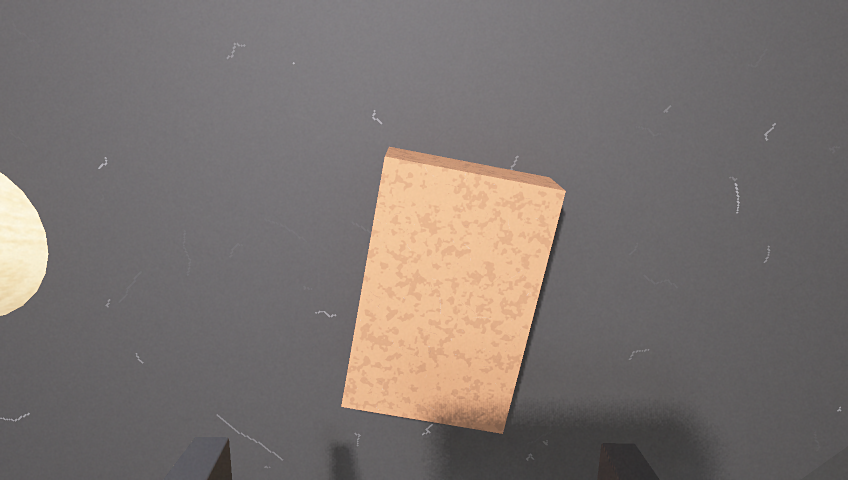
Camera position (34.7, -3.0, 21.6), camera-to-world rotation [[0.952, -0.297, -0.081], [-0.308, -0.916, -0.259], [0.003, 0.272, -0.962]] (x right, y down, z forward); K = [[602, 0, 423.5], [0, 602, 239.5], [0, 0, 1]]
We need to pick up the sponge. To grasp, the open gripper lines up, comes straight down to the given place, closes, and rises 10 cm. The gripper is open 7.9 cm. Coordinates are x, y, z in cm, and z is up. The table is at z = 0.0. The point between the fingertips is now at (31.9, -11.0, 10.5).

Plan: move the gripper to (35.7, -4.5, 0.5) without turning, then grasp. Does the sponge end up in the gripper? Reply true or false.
false

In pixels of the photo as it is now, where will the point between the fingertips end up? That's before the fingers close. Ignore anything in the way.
(465, 101)

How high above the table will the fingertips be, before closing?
0.5 cm
